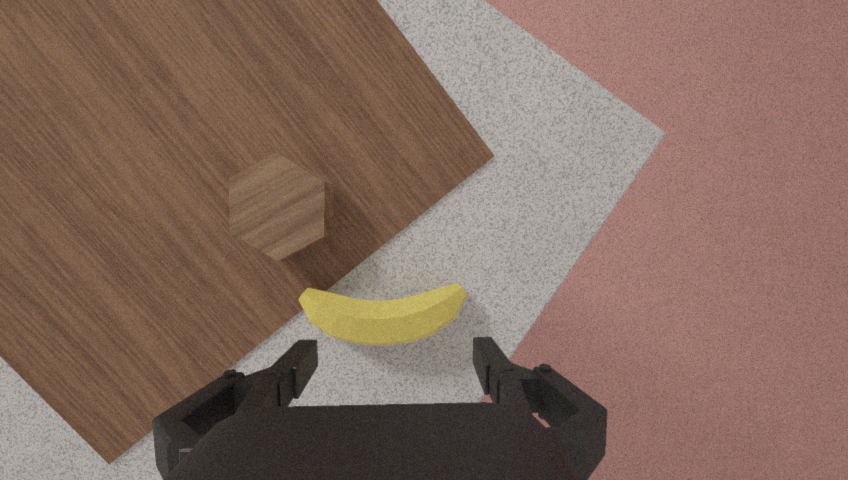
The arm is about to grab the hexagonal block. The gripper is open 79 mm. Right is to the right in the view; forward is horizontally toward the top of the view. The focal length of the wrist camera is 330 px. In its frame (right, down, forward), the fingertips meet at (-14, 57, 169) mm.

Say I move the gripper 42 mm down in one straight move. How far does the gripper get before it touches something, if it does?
About 33 mm

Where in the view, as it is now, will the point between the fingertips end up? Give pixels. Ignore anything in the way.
(399, 322)

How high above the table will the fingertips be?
16 mm
